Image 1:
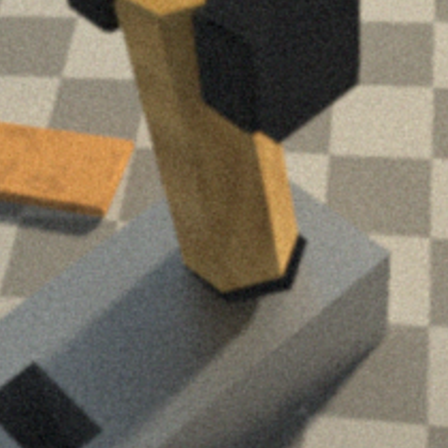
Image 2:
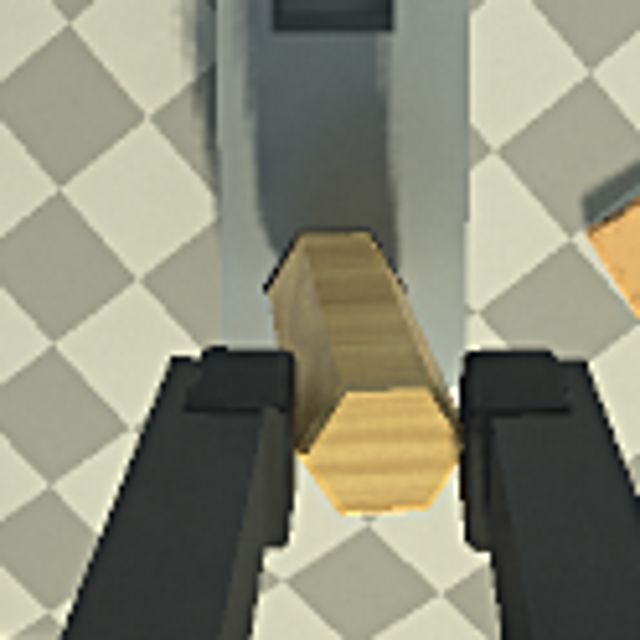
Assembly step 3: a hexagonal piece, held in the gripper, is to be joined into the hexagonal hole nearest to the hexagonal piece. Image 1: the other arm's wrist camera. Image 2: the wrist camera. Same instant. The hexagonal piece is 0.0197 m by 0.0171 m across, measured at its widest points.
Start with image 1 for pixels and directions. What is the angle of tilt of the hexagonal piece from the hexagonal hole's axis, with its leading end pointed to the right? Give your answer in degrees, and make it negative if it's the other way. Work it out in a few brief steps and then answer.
Leading end at x=241, y=252
50 mm back along its center line: x=187, y=9
If it were straight, that would be at x=220, y=28
The difference has a component of 30.9 px to the left
At about 7.15 px/mm, that's 30.9 / 7.15 = 4.3 mm
Its rear end leans asin(4.3 / 50) = 5° that way, so its leading end points to the right
Answer: 5
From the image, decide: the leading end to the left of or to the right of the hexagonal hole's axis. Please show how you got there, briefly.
Leading end at x=241, y=252, hexagonal hole at x=245, y=254
Gap along the axis ≈ 1.3 mm
Pushed straight in, it lands at x=241, y=257
Its miss has a component of 4.2 px to the left
Scale that way ≈ 5.96 px/mm
Offset = 4.2 / 5.96 = 0.7 mm
Answer: left
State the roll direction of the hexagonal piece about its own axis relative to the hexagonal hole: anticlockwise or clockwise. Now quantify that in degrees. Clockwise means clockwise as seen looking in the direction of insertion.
0°
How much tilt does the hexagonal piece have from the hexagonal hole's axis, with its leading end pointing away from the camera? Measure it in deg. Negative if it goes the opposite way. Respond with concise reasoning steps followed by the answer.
Leading end at x=241, y=252
50 mm back along its center line: x=187, y=9
If it were straight, that would be at x=220, y=28
The difference has a component of 24.2 px further from the camera
At about 4.73 px/mm, that's 24.2 / 4.73 = 5.1 mm
Its rear end leans asin(5.1 / 50) = 6° that way, so its leading end points nearer to the camera
Answer: -6
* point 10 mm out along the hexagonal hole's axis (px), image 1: x=242, y=215
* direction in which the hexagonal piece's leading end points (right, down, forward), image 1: [0.23, 0.73, 0.65]
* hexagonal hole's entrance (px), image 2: x=334, y=288
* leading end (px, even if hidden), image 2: x=334, y=286
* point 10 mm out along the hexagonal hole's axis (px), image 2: x=332, y=312
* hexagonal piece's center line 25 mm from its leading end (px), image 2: x=354, y=349
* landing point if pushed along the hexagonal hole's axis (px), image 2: x=334, y=283
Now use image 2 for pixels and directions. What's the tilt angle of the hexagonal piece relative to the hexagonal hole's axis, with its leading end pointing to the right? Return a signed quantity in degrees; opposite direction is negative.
-8
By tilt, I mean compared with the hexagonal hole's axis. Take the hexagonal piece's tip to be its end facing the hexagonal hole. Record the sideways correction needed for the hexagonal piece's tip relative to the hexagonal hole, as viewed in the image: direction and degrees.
Right, 8°
